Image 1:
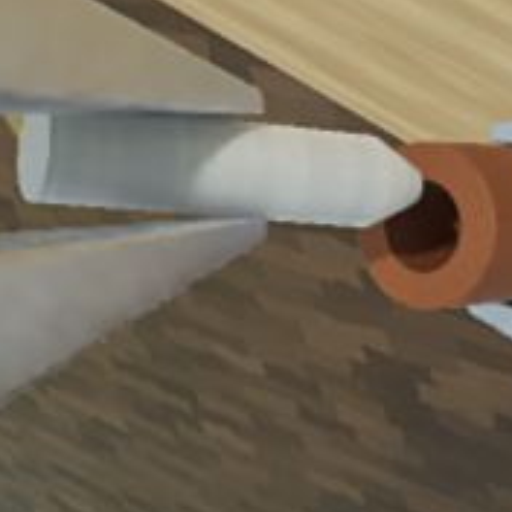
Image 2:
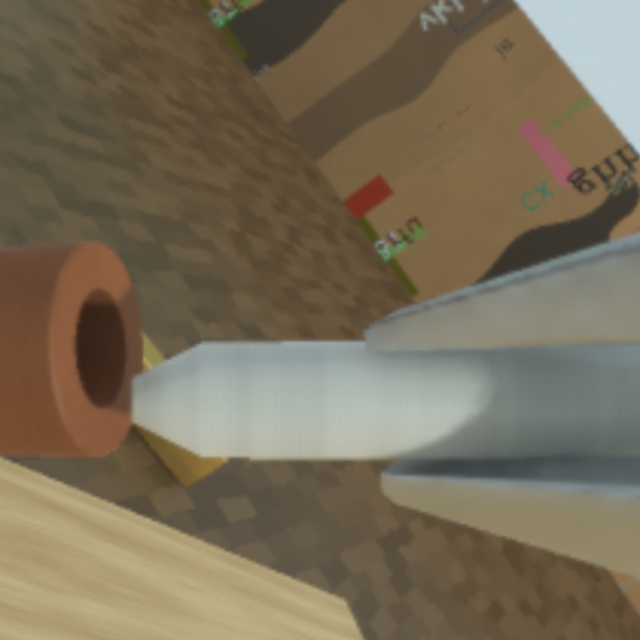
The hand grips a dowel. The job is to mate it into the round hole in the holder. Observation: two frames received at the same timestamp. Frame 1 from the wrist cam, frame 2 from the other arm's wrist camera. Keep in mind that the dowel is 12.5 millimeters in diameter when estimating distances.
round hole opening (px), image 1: (421, 225)
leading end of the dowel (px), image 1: (411, 185)
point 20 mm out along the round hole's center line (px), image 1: (330, 229)
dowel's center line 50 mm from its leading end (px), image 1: (68, 153)
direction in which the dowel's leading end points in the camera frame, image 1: [0.88, 0.08, 0.46]
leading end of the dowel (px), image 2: (133, 400)
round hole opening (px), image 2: (101, 348)
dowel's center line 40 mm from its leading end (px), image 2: (522, 399)
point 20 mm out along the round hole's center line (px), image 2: (278, 342)
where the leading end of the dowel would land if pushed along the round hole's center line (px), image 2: (103, 400)
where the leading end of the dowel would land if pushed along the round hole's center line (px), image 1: (427, 185)
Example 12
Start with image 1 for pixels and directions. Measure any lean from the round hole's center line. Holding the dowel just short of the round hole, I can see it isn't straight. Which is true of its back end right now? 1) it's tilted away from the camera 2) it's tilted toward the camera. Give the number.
1
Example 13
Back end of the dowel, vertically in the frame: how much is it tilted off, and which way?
5°, up
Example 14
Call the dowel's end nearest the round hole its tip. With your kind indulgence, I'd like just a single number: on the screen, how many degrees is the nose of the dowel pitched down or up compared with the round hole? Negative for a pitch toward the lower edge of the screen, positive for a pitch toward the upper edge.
-5°
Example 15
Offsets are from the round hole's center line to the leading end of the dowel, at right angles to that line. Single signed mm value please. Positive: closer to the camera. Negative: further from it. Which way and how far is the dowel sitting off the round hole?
1.1
